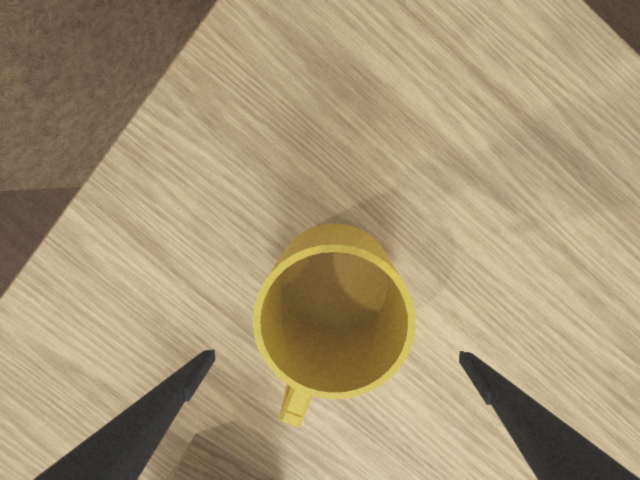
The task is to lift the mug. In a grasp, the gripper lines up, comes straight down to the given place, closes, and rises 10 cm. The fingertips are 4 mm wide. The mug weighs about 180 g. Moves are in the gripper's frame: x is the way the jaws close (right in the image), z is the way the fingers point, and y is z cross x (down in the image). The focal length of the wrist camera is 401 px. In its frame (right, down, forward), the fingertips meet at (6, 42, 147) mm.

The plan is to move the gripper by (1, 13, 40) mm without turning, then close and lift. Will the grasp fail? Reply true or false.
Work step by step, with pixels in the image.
Open fingertips: (243, 341) and (433, 342)
Their height above the table: 78 mm
Way in: clear.
Between the pads: nothing. They close 2 mm short of it.
Answer: true

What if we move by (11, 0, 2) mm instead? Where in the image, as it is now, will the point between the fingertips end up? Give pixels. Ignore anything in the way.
(366, 353)

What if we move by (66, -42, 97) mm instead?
(449, 213)

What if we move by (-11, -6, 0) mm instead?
(305, 339)

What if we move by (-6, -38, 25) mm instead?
(319, 240)

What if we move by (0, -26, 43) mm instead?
(335, 260)

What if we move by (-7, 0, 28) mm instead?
(319, 326)

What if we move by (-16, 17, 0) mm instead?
(292, 397)
